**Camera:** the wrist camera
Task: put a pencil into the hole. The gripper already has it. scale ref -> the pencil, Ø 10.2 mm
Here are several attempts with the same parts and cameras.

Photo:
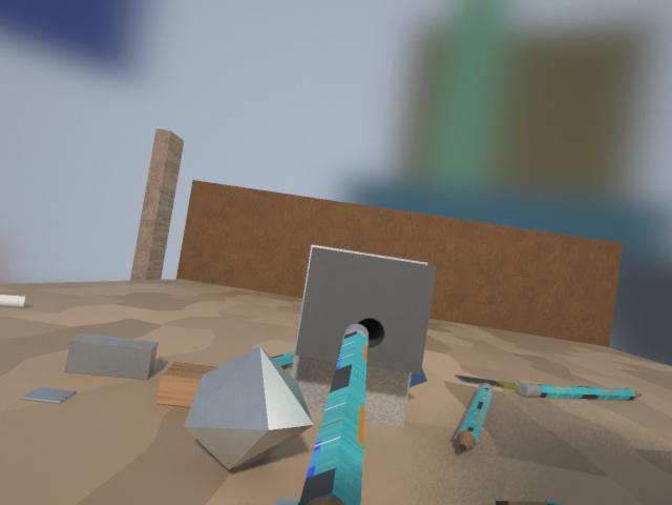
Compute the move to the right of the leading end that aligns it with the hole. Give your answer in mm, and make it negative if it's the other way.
6.4
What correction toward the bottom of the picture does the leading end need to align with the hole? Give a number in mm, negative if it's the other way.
1.0
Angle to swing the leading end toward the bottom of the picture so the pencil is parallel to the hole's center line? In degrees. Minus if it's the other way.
4

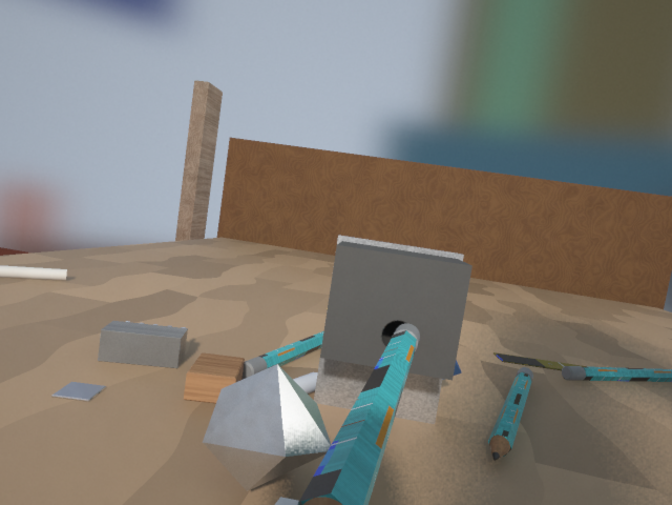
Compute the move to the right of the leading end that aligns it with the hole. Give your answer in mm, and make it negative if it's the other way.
-3.8
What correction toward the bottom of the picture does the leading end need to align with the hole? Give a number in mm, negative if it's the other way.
1.7
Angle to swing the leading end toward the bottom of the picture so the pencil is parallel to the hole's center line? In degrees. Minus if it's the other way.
-2

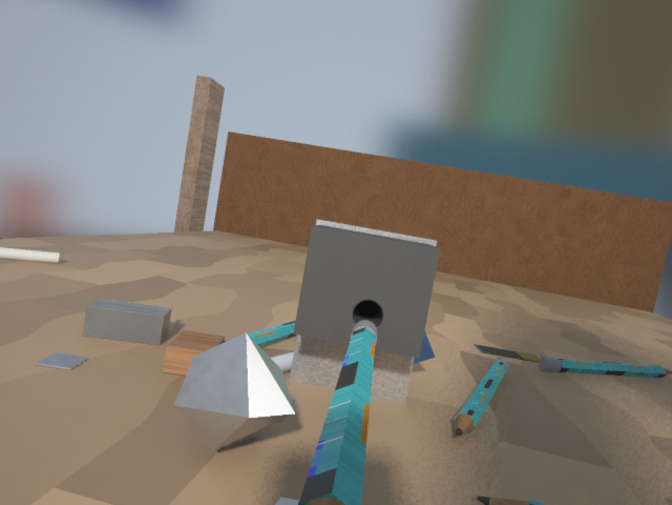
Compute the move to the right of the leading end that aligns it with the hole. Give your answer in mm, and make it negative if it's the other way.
0.9
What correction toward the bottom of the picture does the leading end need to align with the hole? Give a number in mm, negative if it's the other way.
-4.7
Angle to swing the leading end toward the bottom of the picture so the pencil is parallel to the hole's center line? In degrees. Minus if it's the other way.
-1

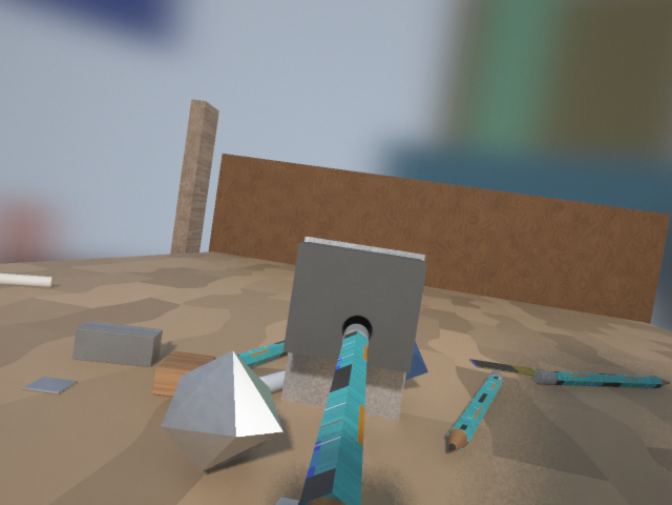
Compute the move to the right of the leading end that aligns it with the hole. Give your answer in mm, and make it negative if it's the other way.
0.0
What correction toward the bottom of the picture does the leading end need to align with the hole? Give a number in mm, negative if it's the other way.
0.0
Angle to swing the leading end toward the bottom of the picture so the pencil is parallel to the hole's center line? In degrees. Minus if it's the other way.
0

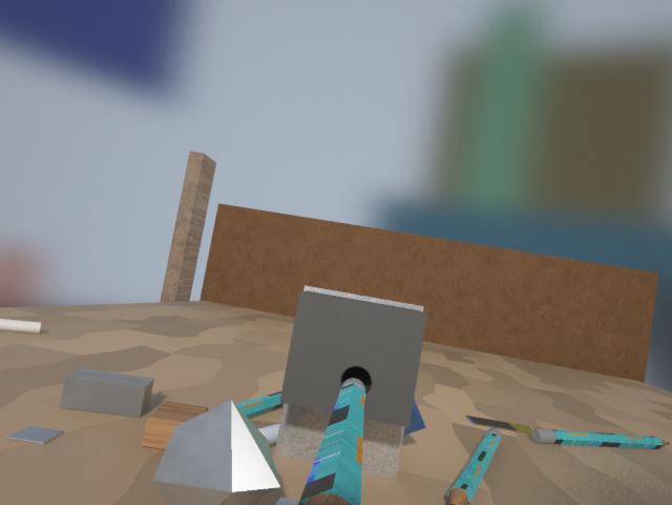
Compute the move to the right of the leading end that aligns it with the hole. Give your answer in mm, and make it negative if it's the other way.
1.1
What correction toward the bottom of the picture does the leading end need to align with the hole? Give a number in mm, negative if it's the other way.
-1.9
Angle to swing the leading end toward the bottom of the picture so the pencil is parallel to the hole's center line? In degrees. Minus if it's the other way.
-4

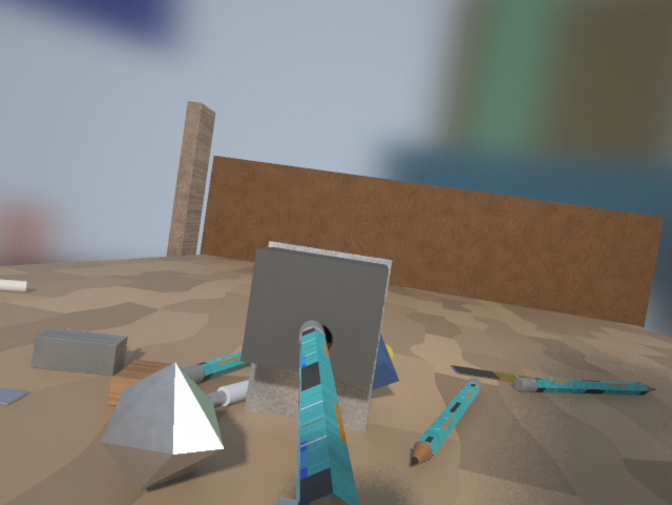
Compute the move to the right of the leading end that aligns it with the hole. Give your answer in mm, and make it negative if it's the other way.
1.8
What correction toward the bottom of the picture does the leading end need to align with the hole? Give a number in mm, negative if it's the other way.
3.7
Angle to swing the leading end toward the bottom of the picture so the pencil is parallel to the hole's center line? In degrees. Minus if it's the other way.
1

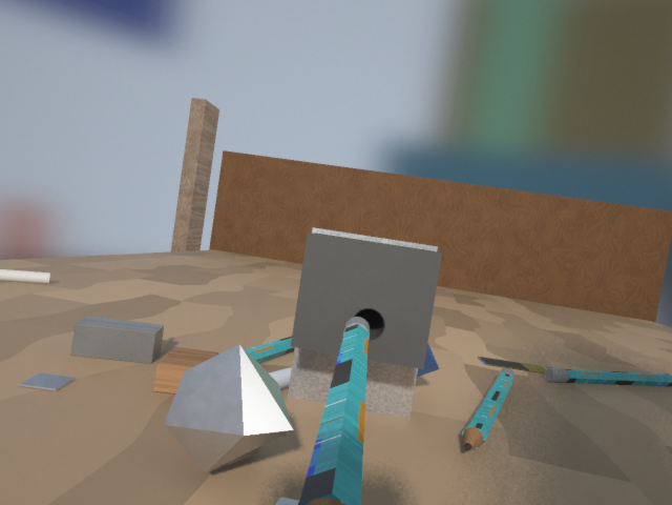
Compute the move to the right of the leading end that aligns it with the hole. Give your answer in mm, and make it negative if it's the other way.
4.6
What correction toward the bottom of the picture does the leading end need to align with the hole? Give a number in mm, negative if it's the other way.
-1.4
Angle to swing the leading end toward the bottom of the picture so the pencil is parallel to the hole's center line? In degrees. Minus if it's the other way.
1

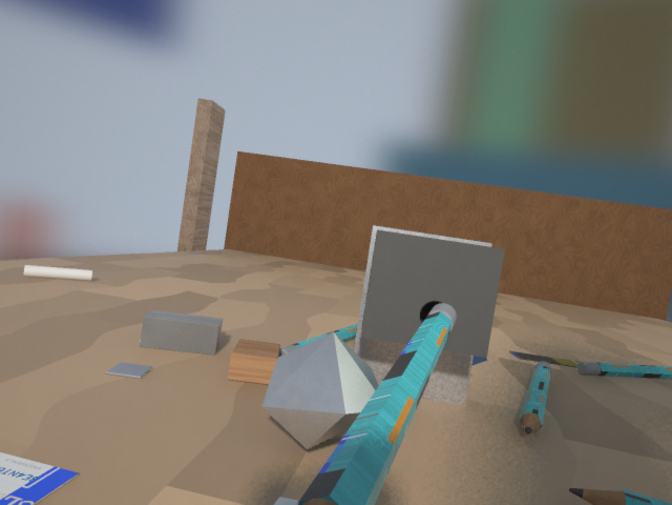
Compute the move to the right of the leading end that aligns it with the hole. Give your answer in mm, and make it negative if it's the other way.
-0.6
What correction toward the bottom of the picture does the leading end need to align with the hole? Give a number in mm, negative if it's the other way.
4.1
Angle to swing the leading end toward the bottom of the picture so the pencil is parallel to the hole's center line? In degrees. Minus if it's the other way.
4
